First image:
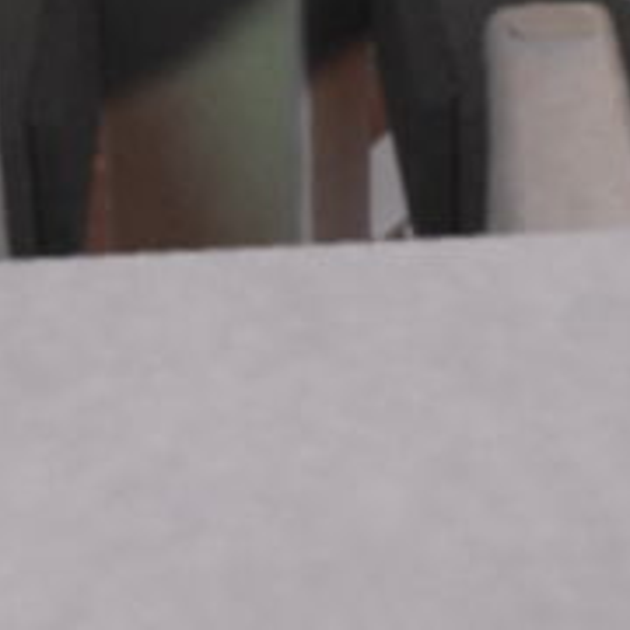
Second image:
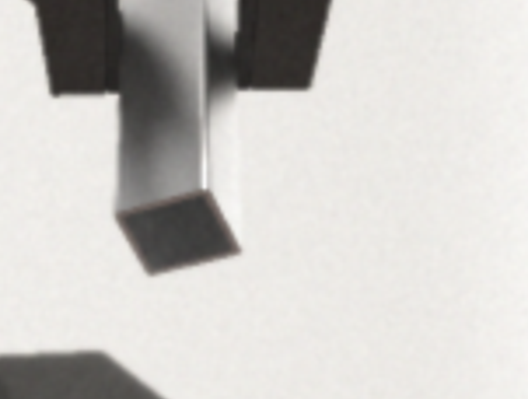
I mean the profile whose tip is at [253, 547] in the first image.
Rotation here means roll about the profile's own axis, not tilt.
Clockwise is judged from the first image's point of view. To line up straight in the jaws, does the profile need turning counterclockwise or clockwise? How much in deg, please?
Counterclockwise, 21.5°

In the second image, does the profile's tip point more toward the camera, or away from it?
Toward

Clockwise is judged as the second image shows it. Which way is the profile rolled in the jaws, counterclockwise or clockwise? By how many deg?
Counterclockwise, 21.5°

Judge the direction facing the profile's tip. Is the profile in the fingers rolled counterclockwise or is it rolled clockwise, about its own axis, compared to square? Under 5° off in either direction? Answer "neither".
Counterclockwise

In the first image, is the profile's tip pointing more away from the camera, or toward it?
Away

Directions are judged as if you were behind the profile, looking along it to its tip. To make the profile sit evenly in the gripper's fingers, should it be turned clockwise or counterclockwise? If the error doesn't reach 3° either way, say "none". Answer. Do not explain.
Counterclockwise
